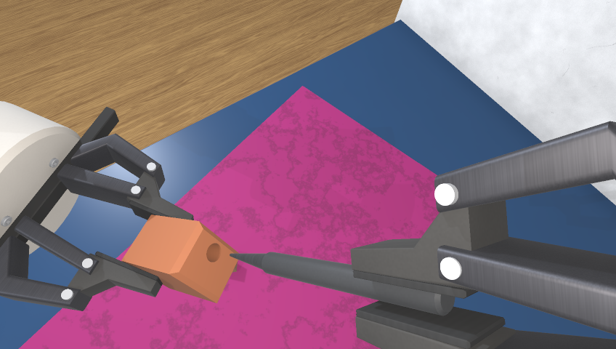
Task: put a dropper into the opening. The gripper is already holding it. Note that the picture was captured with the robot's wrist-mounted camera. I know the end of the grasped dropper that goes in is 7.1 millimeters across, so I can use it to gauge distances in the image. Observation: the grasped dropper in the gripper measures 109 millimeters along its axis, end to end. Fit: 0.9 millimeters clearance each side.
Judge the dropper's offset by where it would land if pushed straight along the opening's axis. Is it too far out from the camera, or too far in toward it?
Too far out from the camera, 1.5 mm.
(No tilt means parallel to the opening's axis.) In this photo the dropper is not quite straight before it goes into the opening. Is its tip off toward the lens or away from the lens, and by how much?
Away from the lens, 15.2°
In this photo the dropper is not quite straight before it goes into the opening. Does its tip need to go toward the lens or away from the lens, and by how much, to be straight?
Toward the lens, 15.2°
